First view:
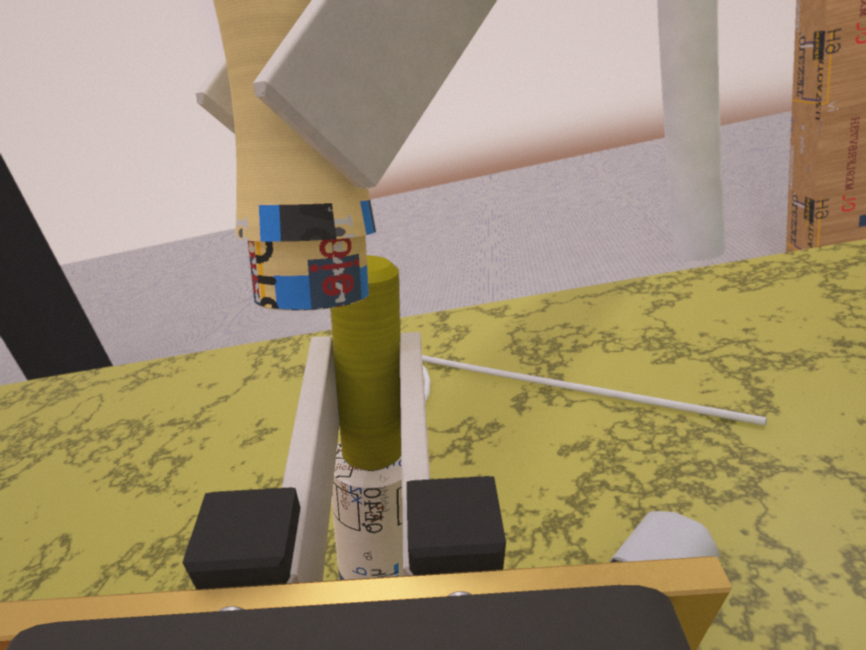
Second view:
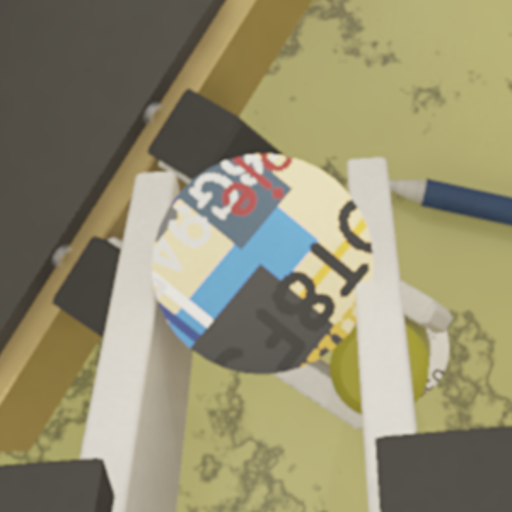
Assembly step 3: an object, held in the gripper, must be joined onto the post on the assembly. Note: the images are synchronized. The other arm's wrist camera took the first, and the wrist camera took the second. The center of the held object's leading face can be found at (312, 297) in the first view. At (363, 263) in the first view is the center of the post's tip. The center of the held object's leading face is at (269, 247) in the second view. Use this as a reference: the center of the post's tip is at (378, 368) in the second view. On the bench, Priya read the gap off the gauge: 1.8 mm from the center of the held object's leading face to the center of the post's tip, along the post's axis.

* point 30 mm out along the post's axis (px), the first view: (356, 127)
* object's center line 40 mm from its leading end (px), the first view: (294, 67)
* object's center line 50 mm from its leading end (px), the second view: (264, 261)
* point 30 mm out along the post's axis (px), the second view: (366, 386)
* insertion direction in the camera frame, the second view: [0.04, 0.11, 0.99]
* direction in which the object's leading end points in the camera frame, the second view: [-0.11, 0.04, 0.99]
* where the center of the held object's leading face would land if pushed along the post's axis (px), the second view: (271, 247)
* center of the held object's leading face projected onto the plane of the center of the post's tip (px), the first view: (313, 306)
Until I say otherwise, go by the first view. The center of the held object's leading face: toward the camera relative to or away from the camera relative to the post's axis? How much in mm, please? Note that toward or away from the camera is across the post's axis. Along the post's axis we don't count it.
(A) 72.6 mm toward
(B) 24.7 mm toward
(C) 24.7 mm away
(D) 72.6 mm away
B
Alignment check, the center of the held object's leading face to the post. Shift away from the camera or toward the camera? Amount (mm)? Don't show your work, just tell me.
away, 24.7 mm
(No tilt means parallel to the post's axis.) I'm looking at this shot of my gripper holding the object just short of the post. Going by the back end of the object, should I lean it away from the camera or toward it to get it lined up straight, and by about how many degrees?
Toward the camera, 9°
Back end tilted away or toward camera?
away
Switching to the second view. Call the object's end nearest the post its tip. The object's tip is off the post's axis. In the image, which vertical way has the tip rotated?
Up
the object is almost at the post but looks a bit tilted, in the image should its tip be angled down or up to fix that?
its tip should be angled down.
